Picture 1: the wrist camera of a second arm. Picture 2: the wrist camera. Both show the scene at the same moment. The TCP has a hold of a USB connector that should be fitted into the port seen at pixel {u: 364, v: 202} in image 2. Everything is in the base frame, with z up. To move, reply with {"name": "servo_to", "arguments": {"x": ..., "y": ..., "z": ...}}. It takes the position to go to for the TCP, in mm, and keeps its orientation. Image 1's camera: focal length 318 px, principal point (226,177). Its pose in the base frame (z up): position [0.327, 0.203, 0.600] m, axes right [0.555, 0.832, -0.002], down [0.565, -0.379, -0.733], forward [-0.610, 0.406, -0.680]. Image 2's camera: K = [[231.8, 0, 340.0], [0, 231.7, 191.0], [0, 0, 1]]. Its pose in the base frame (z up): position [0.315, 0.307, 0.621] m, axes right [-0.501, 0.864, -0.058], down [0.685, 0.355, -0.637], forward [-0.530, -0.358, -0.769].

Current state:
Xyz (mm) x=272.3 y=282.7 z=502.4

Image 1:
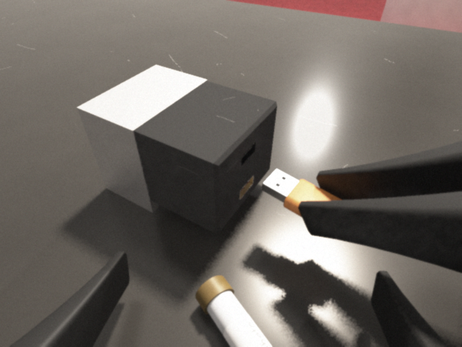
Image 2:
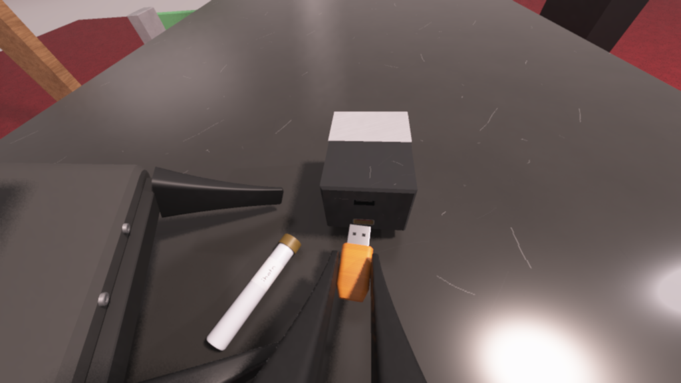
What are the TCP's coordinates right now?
x=272.3 y=282.7 z=502.4
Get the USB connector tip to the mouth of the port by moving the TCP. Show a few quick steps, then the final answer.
Now at x=272.3 y=282.7 z=502.4
Move by x=-11.2 y=-3.2 z=8.3
x: 272.3 - 11.2 = 261.1
y: 282.7 - 3.2 = 279.5
z: 502.4 + 8.3 = 510.7
=> {"name": "servo_to", "arguments": {"x": 261.1, "y": 279.5, "z": 510.7}}
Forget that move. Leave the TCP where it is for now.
{"name": "servo_to", "arguments": {"x": 272.3, "y": 282.7, "z": 502.4}}
